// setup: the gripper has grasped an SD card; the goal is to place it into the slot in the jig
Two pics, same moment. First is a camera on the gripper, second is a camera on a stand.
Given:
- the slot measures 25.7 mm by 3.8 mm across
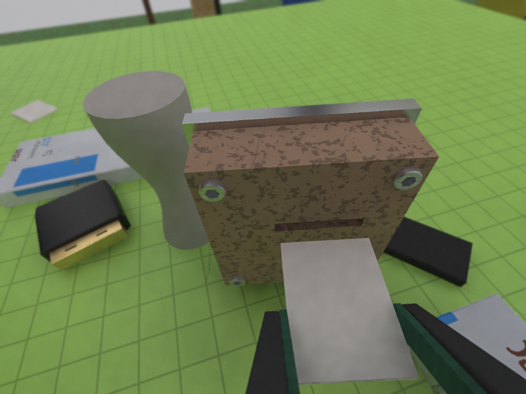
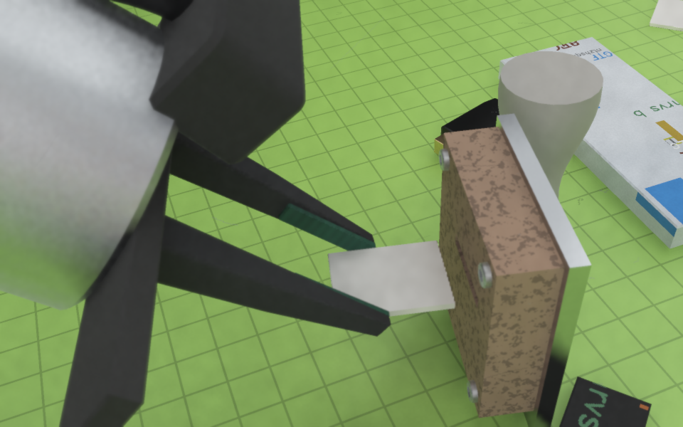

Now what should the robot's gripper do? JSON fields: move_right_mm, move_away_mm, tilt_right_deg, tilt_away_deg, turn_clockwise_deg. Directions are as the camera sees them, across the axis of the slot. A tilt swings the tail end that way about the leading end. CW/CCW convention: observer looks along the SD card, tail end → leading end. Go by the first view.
{"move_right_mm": -0.4, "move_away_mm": 0.0, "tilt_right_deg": 0, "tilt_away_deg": 0, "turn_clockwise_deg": 0}
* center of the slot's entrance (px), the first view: (318, 225)
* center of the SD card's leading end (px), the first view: (324, 242)
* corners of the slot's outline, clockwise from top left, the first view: (274, 223), (364, 218), (361, 226), (274, 231)
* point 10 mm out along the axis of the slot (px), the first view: (325, 255)
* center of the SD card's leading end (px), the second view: (445, 272)
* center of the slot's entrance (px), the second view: (466, 269)
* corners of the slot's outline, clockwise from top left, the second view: (456, 233), (478, 299), (477, 308), (455, 242)
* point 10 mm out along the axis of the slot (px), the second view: (430, 273)
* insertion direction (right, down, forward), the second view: [0.99, -0.12, 0.04]
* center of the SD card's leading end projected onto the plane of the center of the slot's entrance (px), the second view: (466, 270)
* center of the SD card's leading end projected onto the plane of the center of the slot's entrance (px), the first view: (320, 224)
